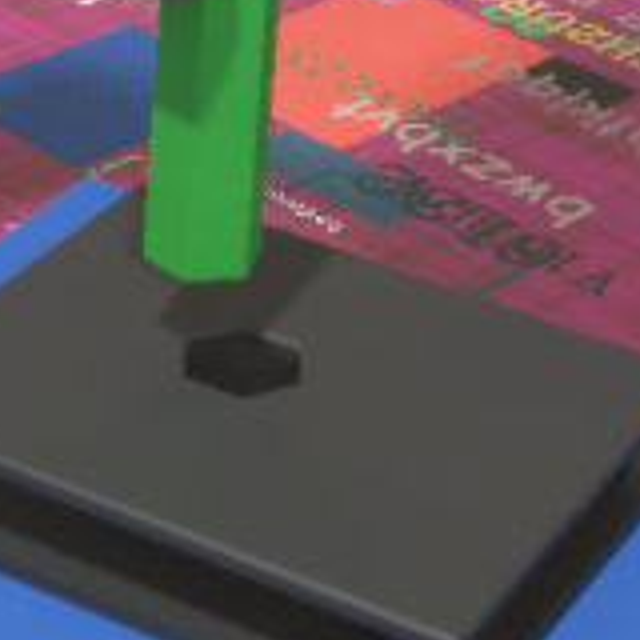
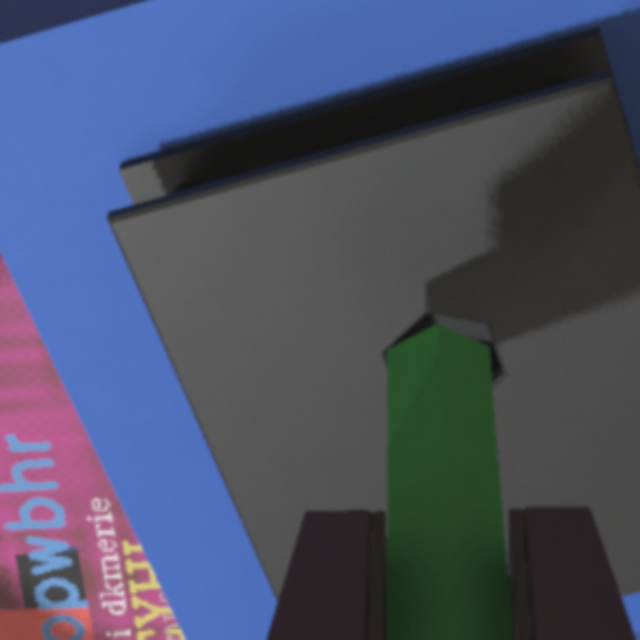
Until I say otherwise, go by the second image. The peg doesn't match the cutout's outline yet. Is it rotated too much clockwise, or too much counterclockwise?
It's rotated too much clockwise.

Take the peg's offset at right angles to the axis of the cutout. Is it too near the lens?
Yes
